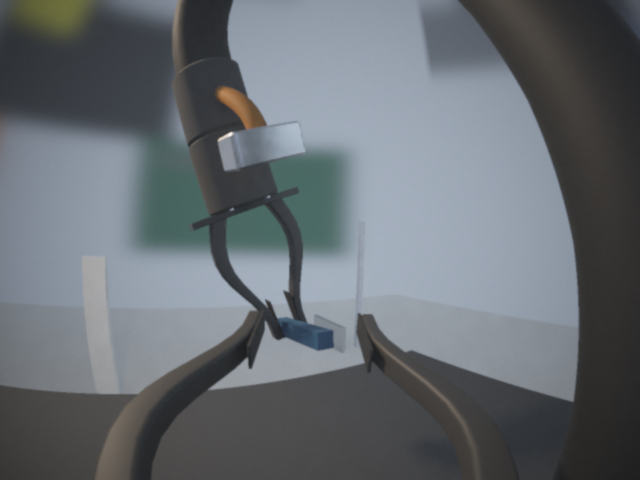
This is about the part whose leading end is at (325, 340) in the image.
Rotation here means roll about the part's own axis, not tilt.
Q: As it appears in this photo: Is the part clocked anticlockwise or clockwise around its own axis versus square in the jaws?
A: Clockwise
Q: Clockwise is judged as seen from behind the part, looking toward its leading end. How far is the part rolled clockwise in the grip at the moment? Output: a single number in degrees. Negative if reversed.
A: -22
